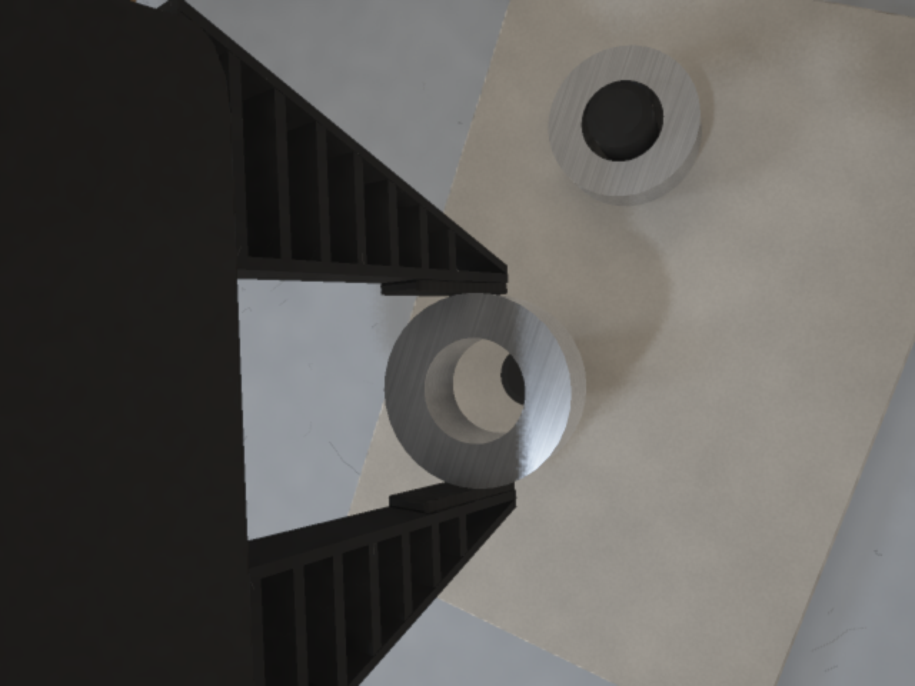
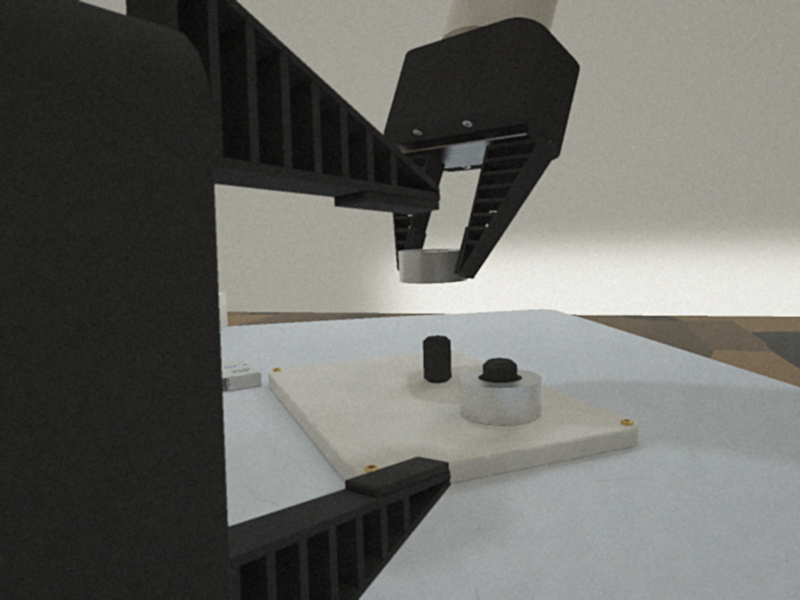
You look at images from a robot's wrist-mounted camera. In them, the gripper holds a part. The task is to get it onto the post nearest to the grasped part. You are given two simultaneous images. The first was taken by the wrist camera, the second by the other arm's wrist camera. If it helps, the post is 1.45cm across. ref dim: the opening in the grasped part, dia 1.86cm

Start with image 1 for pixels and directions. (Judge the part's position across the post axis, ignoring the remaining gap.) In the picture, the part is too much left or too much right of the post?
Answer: Too much right

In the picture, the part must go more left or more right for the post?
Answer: More left
